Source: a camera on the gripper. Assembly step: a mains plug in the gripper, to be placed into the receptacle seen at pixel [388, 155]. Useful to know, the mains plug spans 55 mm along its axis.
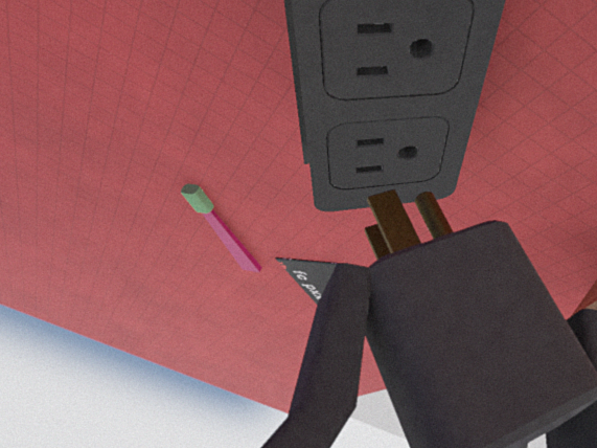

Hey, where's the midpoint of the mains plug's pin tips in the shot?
[399, 203]
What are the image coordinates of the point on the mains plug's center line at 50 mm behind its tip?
[504, 416]
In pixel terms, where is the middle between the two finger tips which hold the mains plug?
[464, 309]
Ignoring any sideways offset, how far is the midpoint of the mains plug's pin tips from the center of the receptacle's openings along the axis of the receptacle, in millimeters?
29 mm
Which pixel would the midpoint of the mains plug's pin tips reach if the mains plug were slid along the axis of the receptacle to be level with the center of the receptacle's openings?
[380, 108]
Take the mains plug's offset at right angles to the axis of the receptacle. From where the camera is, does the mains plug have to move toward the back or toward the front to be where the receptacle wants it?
back
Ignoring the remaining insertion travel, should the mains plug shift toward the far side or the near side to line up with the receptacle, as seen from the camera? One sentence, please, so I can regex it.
It should shift toward the far side.
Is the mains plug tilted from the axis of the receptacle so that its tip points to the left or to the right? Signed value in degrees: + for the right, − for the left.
-12.8
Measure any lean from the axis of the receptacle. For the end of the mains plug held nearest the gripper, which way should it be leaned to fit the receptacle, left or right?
left
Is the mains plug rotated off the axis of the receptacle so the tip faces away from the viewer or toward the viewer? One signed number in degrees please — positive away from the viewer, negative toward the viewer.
-2.0
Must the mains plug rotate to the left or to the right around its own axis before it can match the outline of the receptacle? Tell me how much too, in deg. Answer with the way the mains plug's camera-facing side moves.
Left, 2.2 deg
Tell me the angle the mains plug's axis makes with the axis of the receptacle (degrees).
13.0 deg
